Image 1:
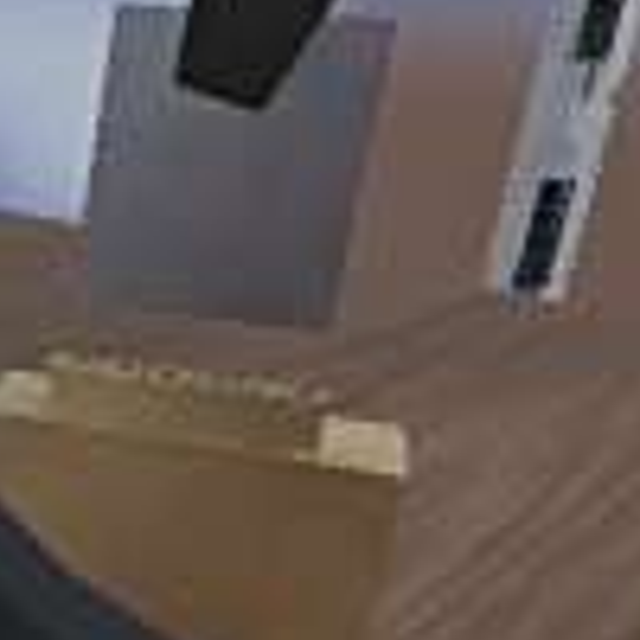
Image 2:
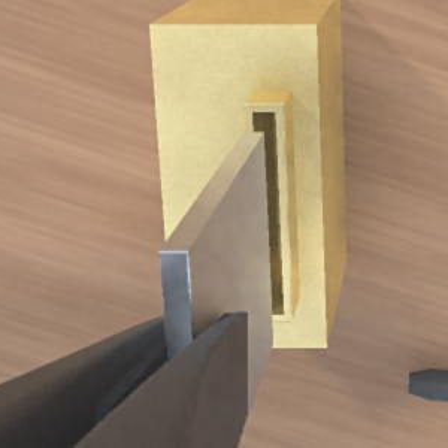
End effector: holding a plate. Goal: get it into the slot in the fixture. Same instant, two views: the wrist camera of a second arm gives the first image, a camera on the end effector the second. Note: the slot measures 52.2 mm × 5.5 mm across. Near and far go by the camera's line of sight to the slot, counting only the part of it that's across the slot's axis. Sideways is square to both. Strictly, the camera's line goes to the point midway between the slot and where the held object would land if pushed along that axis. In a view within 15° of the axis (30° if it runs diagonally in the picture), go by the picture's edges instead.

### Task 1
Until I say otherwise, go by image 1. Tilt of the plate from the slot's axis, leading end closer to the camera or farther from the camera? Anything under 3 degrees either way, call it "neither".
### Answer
neither
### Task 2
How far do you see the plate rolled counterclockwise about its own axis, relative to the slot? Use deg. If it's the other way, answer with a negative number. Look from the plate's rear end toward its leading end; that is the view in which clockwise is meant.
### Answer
0
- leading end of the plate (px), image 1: (197, 315)
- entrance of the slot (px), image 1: (187, 376)
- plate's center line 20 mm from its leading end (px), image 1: (215, 216)
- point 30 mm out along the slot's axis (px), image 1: (214, 231)
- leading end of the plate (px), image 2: (259, 240)
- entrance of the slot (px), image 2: (268, 216)
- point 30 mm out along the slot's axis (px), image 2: (240, 274)
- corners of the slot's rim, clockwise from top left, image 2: (252, 111), (275, 111), (284, 314), (262, 314)
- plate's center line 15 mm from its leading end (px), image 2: (244, 271)
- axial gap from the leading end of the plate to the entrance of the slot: 13.1 mm
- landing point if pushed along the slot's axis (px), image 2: (270, 217)
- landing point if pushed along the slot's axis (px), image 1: (185, 377)
